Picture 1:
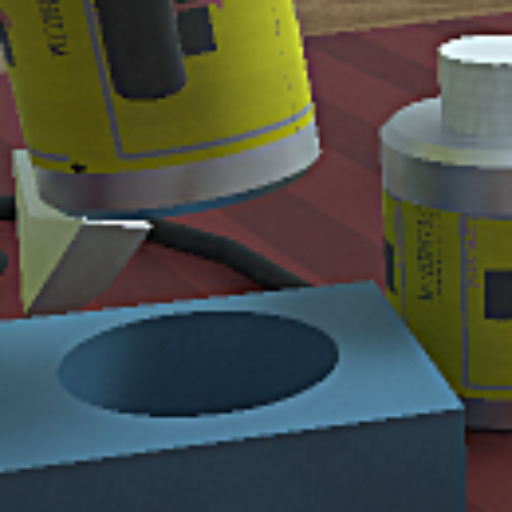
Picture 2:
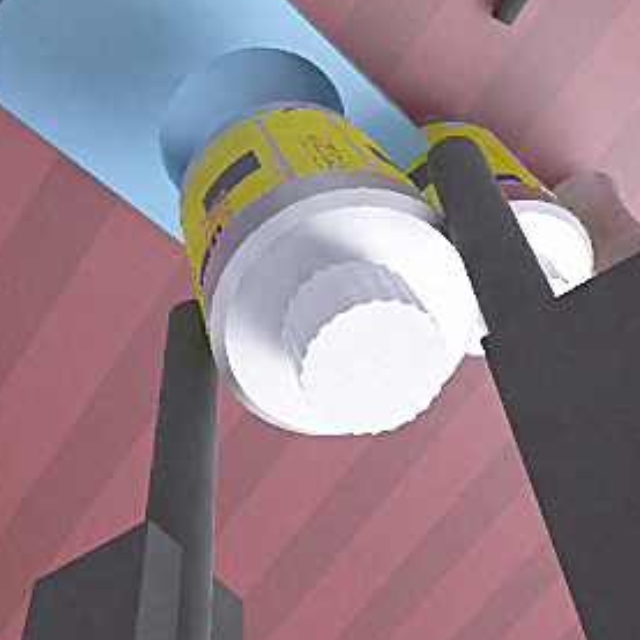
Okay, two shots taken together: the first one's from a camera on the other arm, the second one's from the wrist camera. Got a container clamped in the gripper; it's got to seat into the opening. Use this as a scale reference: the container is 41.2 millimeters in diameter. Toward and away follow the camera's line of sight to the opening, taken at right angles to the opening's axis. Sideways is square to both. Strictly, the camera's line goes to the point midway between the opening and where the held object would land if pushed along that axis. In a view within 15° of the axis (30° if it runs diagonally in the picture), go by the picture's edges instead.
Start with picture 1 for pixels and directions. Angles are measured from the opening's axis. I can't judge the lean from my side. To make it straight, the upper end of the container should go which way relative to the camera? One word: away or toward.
toward
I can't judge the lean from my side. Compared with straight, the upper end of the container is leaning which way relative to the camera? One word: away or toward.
away
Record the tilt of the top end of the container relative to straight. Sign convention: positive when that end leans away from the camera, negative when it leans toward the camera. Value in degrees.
4°
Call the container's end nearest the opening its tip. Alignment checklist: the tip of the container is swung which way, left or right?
right
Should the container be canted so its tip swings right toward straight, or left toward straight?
Left
